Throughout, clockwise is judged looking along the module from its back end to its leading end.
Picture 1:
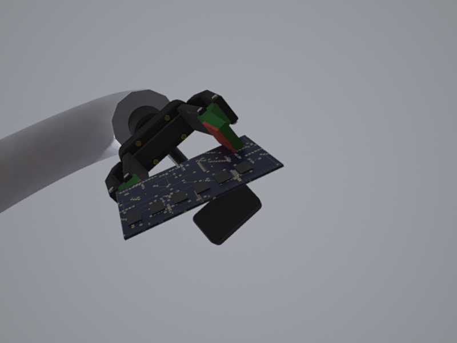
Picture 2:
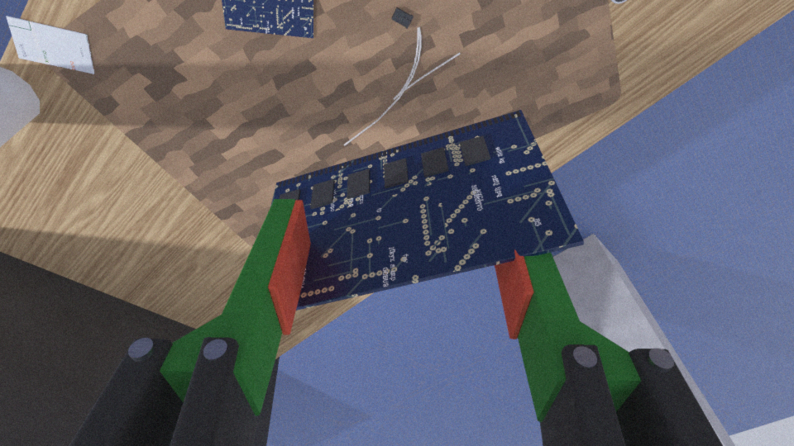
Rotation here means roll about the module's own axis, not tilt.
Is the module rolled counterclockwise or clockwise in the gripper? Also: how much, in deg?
Counterclockwise, 18°
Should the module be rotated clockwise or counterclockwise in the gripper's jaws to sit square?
Clockwise
